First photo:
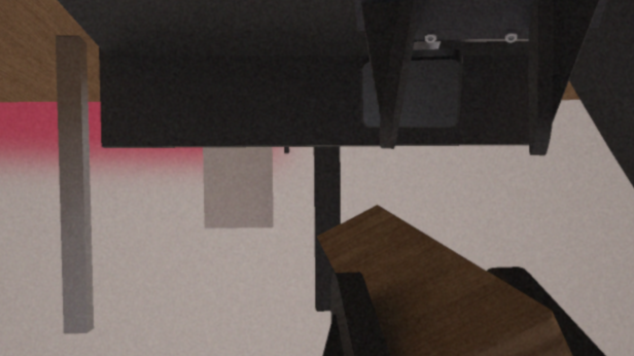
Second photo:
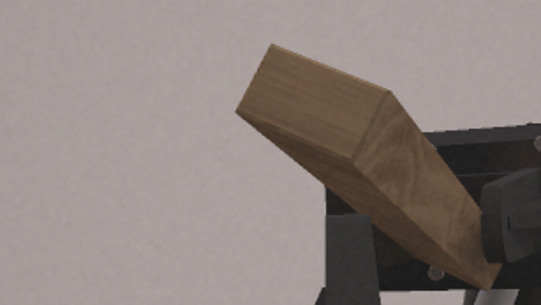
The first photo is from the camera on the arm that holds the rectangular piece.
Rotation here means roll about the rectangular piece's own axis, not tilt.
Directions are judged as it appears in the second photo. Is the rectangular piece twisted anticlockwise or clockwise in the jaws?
Clockwise
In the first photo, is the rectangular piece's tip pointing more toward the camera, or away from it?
Away
